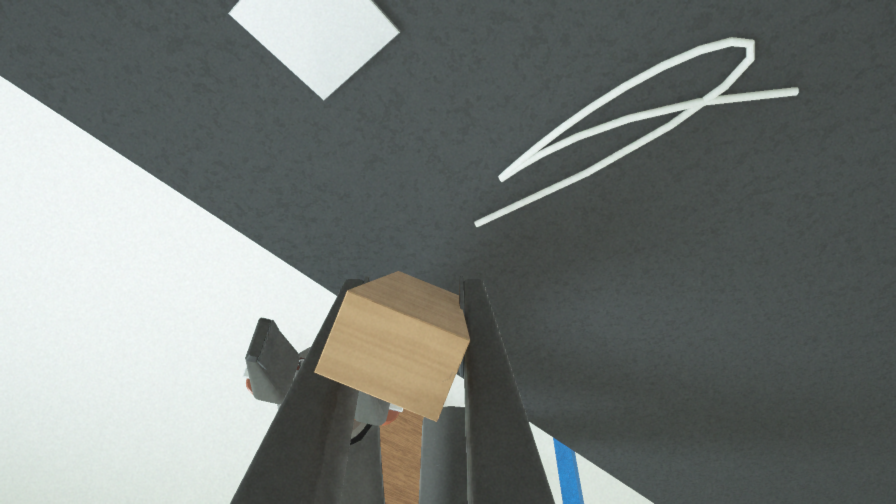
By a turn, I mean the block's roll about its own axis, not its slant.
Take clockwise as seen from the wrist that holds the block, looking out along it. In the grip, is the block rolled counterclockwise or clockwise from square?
clockwise

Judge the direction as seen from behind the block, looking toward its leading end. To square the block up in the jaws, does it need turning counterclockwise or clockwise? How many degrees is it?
22 degrees counterclockwise

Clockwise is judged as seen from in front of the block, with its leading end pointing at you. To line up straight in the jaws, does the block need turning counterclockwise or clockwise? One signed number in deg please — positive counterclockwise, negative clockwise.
-22
